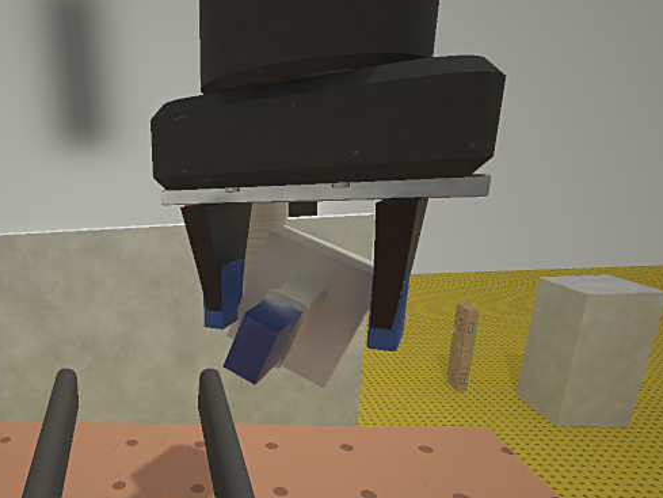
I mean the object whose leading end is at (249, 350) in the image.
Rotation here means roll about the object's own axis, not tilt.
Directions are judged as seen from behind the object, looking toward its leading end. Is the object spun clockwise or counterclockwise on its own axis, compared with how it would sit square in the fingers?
Counterclockwise
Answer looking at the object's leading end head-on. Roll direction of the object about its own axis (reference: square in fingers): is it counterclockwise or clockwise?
Clockwise
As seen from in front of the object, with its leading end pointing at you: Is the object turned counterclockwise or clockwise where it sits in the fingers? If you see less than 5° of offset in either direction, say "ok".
Clockwise
